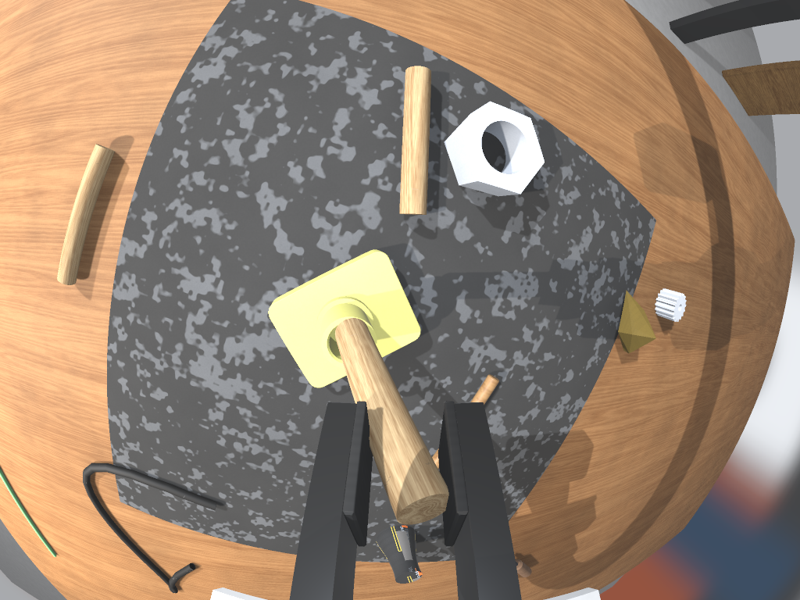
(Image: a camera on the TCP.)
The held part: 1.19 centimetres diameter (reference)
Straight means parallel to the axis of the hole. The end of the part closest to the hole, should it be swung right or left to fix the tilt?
It should be swung right.
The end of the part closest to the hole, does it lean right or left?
It leans left.
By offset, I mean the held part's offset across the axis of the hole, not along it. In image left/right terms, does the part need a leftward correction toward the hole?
Yes
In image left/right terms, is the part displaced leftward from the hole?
No
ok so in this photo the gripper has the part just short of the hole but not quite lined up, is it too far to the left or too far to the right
too far to the right
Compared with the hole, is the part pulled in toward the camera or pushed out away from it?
Pulled in
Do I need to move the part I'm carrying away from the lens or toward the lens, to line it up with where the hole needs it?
I need to move it away from the lens.
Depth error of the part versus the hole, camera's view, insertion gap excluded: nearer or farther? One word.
nearer
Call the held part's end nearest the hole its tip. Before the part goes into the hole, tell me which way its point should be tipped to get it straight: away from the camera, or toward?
Away
